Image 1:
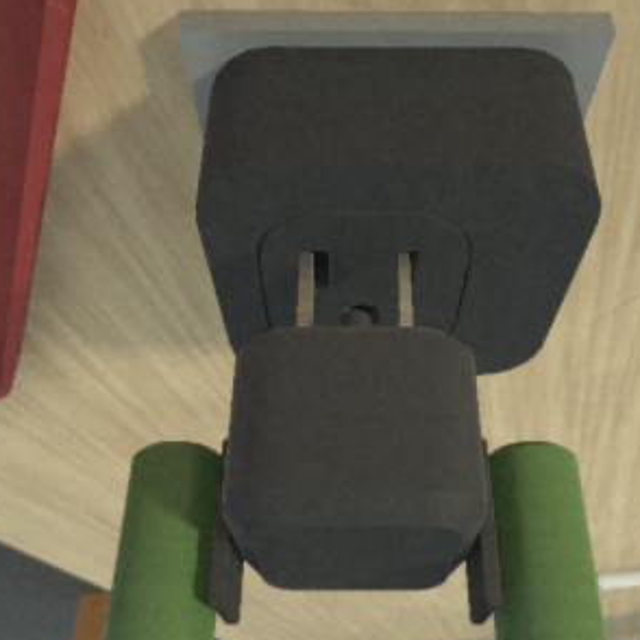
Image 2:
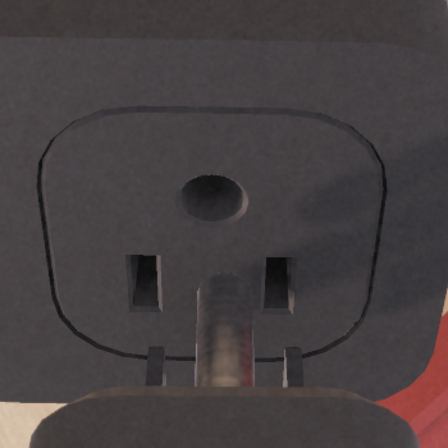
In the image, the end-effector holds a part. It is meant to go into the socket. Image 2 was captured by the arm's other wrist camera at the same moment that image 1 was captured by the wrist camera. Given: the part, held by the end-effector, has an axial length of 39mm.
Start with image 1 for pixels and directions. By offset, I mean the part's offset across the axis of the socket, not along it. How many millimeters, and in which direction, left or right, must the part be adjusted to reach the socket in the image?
1.2 mm, right

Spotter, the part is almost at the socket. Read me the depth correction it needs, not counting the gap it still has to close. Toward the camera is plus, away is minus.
-6.1 mm

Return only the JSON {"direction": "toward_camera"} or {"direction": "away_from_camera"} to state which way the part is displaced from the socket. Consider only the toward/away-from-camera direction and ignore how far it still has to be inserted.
{"direction": "toward_camera"}
